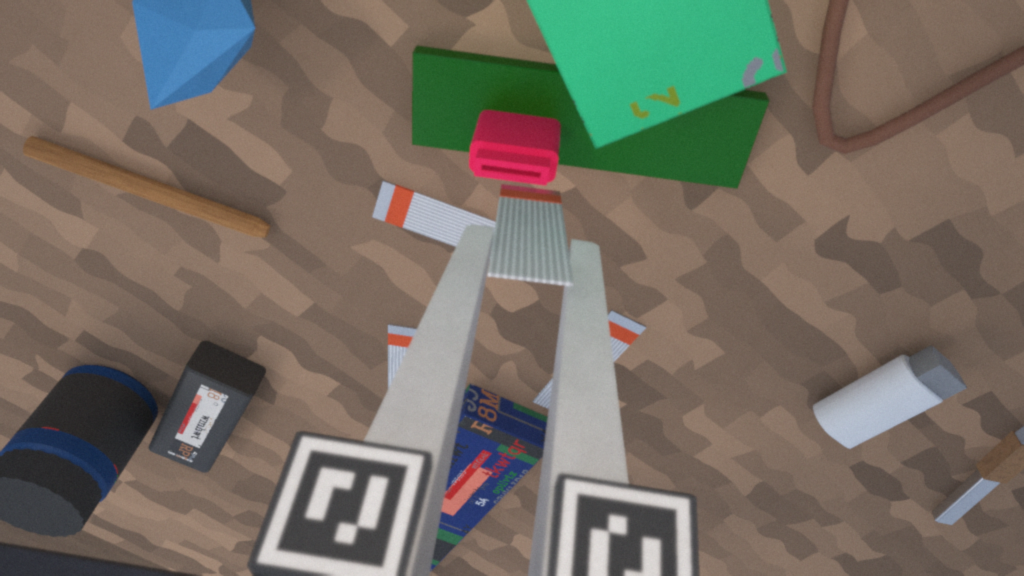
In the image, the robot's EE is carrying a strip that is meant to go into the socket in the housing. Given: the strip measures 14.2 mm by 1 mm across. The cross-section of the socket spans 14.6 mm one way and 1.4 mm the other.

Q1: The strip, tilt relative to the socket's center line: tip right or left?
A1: Left
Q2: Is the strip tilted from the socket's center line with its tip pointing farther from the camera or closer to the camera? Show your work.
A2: Tip at [530, 189]
50 mm back along its center line: [530, 267]
If it were straight, that would be at [511, 330]
The difference has a component of 58.2 px closer to the camera
At about 4.33 px/mm, that's 58.2 / 4.33 = 13.4 mm
Its tail end leans asin(13.4 / 50) = 16° that way, so its tip points farther from the camera
So: Farther
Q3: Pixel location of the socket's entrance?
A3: [511, 171]
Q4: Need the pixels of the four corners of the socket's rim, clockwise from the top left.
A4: [482, 165], [540, 173], [540, 178], [482, 170]
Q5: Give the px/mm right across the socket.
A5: 4.0
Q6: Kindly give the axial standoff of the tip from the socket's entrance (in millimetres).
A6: 7.2
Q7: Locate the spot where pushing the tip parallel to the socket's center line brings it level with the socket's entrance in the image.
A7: [532, 174]
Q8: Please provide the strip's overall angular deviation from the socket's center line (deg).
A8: 16
